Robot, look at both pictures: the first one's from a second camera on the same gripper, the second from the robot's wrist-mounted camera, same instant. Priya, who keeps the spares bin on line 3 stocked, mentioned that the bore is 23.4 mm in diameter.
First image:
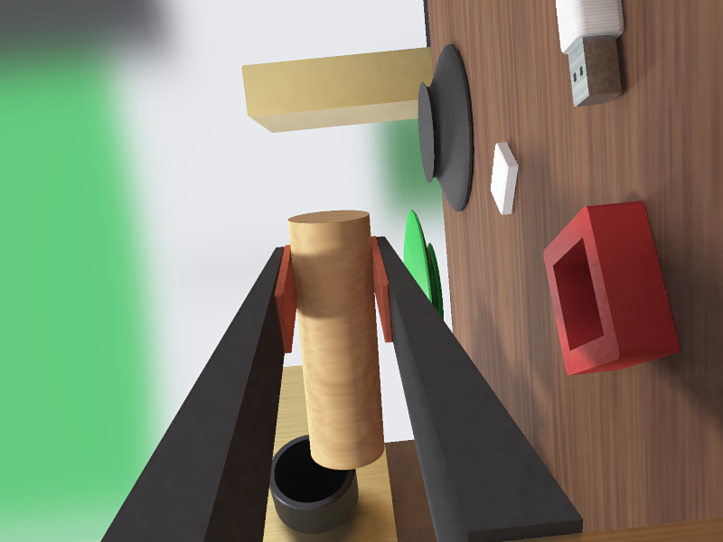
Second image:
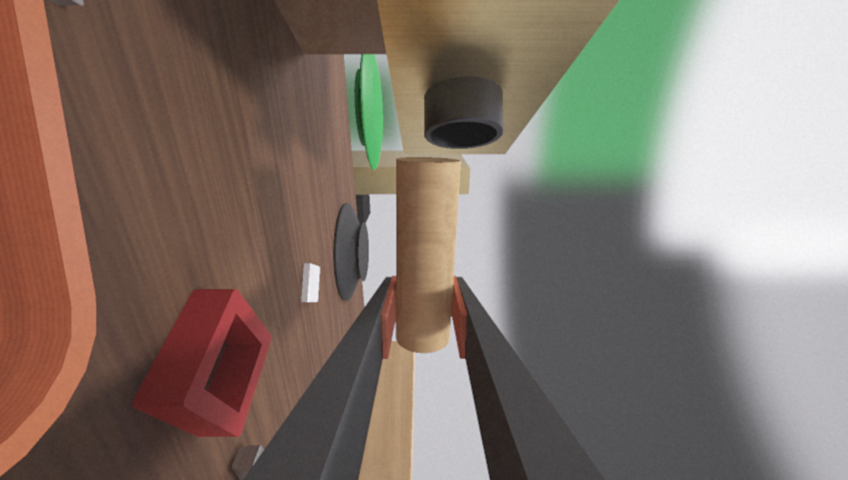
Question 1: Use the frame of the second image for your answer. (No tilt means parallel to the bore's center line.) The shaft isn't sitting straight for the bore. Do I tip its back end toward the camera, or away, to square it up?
Toward
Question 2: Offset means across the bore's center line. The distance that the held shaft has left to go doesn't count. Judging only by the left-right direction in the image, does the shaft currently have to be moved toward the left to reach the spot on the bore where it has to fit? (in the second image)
No
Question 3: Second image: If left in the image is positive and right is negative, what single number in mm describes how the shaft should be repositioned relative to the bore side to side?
-12.1 mm
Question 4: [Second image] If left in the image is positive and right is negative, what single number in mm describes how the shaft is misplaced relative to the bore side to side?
+12.1 mm
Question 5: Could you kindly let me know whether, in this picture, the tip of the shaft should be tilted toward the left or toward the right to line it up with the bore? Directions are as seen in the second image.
The tip should be tilted toward the left.
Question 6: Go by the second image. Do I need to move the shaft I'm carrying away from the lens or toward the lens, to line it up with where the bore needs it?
I need to move it away from the lens.
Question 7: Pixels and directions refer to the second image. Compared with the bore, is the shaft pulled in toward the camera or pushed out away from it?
Pulled in
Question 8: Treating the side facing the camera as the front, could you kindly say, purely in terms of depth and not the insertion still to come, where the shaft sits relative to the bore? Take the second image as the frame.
In front of it
